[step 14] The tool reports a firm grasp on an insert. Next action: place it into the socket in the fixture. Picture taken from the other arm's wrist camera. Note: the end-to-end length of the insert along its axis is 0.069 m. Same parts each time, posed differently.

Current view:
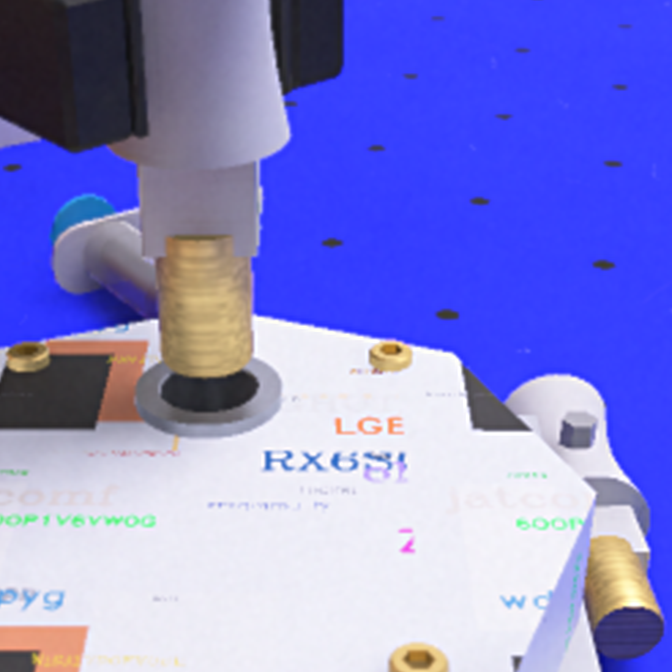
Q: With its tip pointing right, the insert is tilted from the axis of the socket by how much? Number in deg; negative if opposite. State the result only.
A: 0

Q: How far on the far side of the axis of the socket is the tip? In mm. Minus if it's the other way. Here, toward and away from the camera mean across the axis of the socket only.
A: 0.0
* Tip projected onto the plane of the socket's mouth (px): (208, 386)

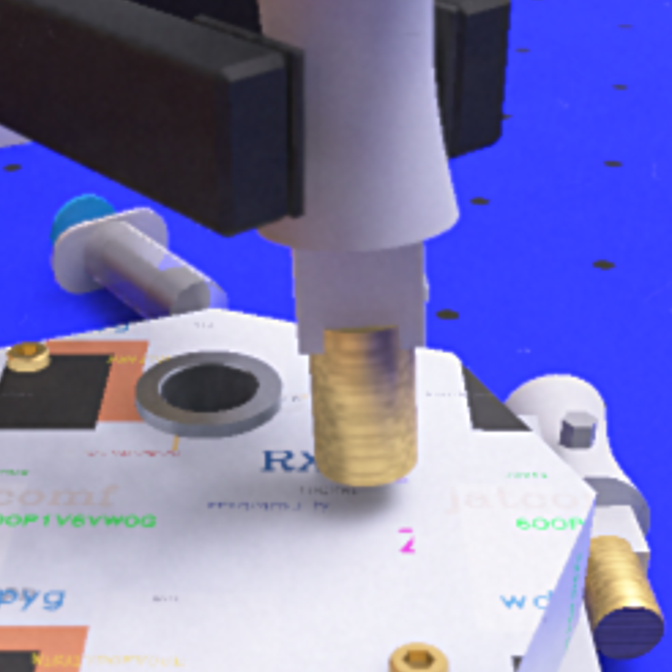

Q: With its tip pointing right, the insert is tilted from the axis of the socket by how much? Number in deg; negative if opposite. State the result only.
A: 3

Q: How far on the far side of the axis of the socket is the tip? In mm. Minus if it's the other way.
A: -22.8
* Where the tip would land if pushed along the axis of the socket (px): (366, 476)

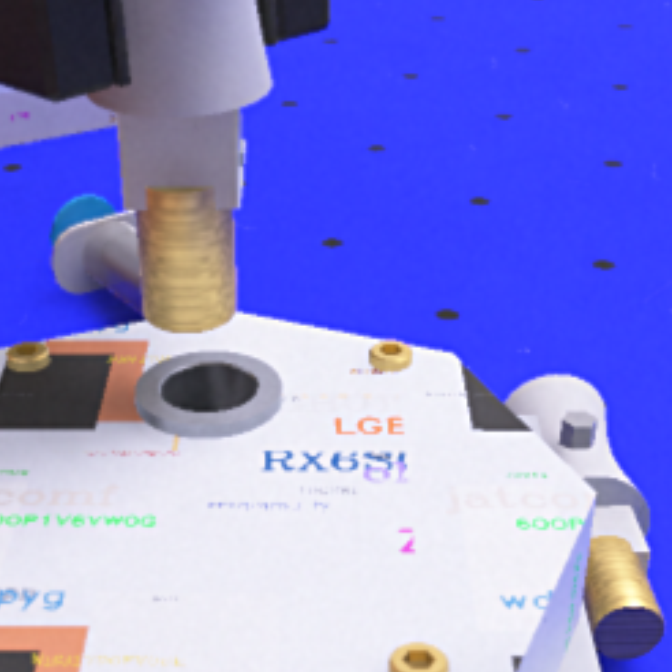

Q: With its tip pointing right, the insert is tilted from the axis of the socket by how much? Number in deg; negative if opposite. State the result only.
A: 0

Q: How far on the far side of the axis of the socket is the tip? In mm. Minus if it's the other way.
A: 1.4
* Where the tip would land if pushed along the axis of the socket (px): (193, 382)

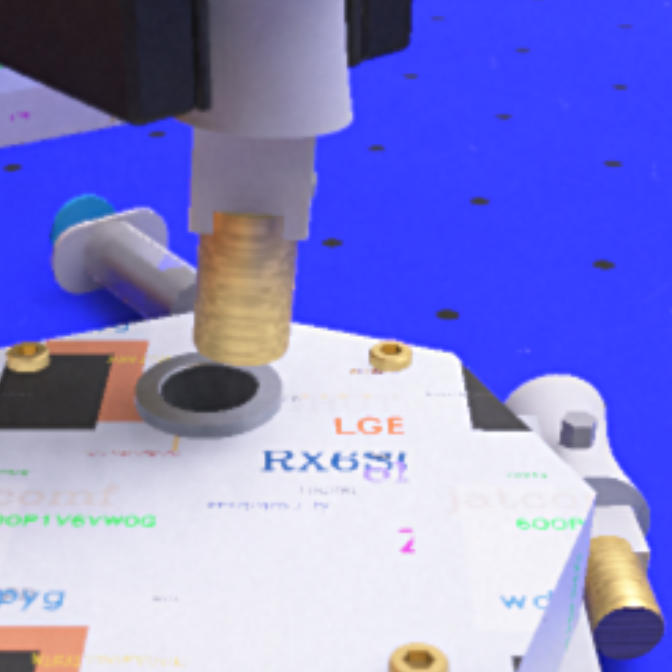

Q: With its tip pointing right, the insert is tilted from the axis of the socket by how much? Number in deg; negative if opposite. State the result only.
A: -5

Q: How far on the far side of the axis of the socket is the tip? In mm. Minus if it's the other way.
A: -5.7
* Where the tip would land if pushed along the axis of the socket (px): (242, 406)

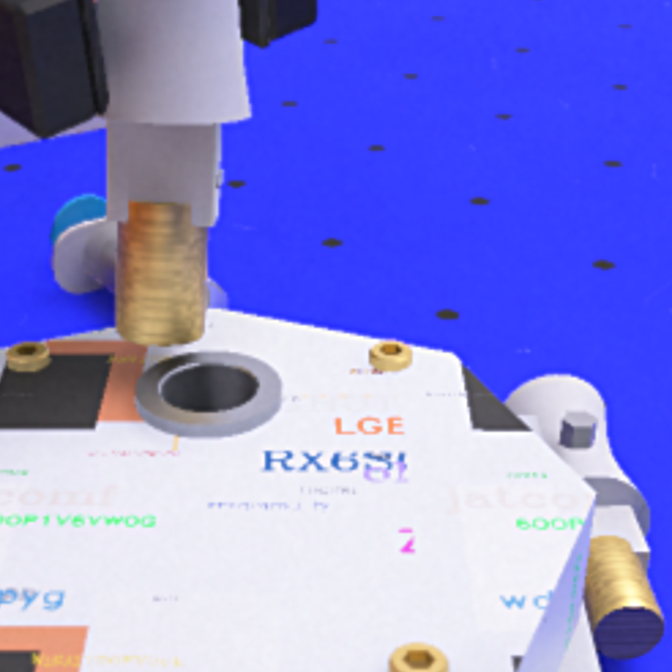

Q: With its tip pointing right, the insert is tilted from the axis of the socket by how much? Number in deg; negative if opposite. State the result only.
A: -5

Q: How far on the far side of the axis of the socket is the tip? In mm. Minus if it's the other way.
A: 9.8
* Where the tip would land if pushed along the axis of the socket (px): (161, 354)

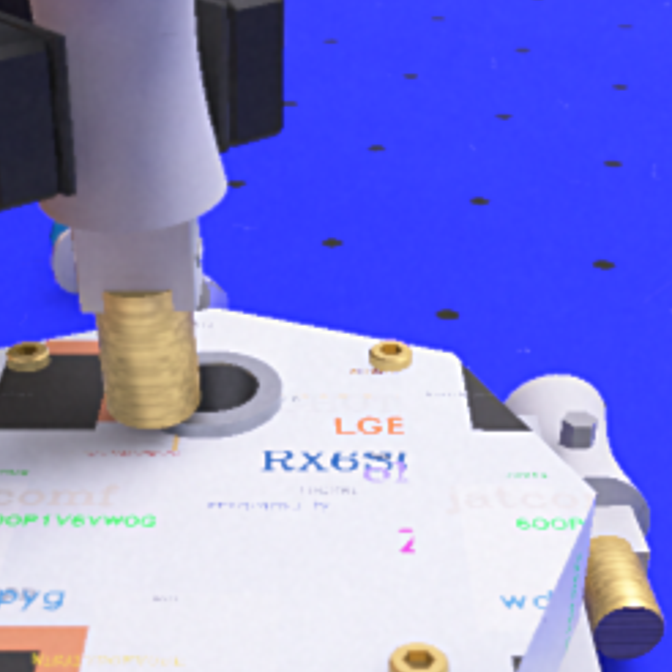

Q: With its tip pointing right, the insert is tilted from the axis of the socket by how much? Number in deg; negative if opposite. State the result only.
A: 1

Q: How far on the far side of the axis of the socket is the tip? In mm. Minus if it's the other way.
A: -5.6
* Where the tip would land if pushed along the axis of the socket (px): (154, 410)

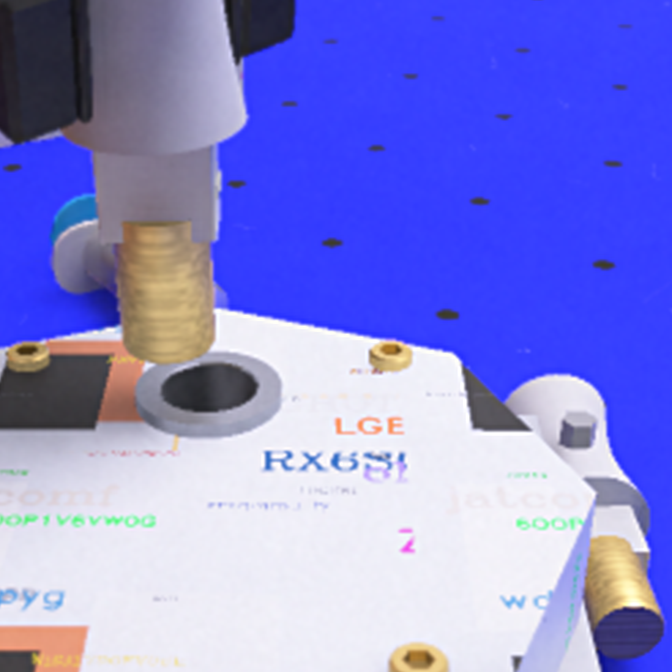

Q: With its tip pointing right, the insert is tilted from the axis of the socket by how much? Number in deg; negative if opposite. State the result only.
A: 1

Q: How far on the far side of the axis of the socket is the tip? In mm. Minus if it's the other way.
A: -0.2
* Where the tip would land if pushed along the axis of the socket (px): (172, 388)
